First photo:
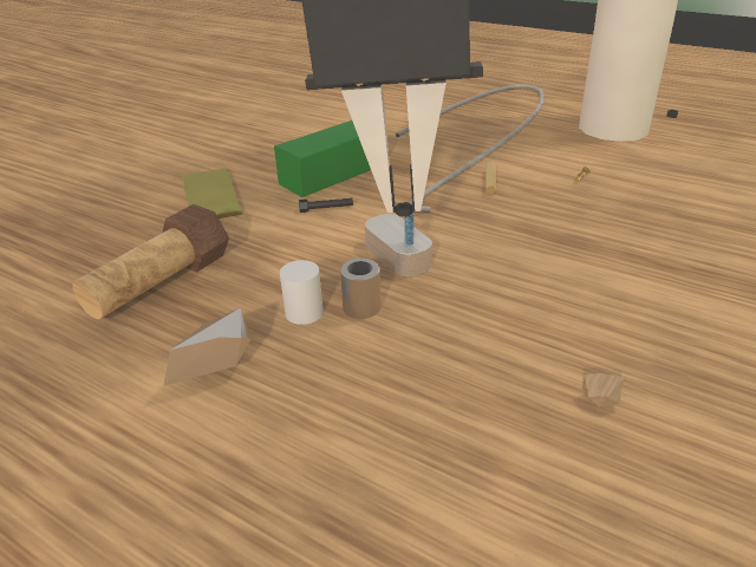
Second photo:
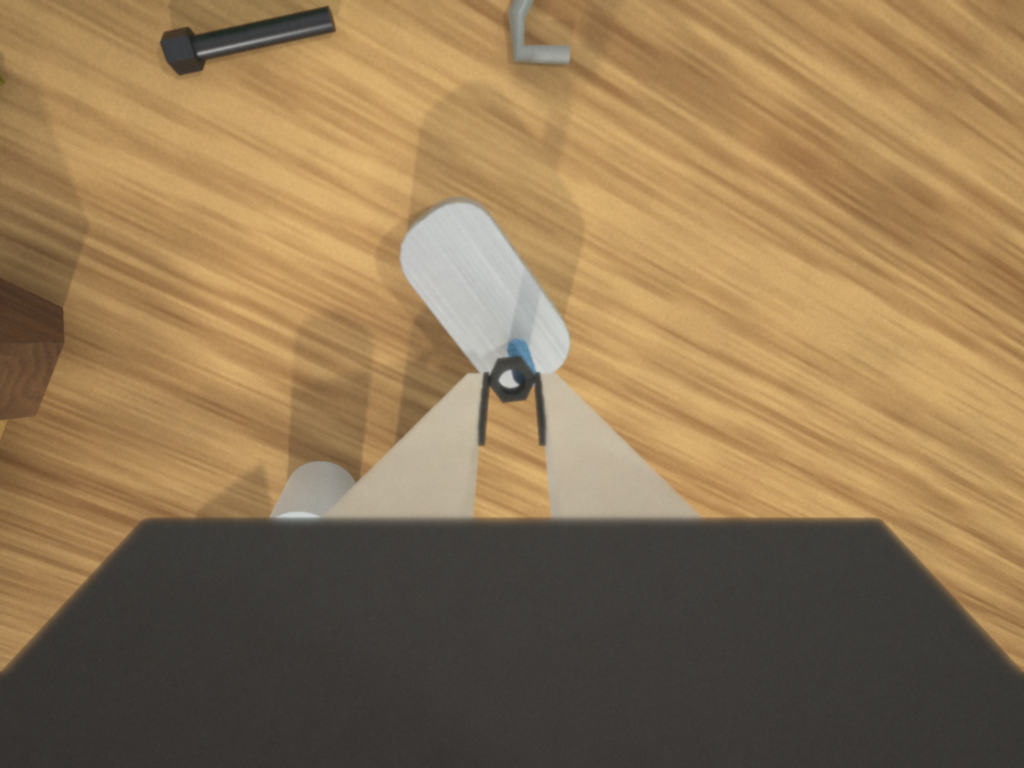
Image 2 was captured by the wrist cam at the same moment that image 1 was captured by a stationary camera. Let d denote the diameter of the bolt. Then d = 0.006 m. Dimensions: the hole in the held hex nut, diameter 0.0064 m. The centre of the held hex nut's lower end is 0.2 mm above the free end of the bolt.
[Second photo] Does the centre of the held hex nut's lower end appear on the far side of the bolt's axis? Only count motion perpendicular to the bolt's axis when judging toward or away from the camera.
no
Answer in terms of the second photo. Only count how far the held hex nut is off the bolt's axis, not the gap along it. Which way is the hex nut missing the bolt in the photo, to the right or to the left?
It's missing it to the left.
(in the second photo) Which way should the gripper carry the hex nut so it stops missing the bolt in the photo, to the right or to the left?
It should carry it to the right.
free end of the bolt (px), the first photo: (409, 213)
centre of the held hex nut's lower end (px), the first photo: (404, 213)
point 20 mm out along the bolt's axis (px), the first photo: (409, 184)
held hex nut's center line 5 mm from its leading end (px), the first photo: (404, 206)
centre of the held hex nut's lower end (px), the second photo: (510, 375)
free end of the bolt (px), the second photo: (524, 375)
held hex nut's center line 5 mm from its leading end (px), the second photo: (512, 382)
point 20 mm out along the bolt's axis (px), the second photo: (532, 406)
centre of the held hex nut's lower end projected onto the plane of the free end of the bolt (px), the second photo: (510, 375)
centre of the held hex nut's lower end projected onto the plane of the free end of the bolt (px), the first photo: (404, 213)
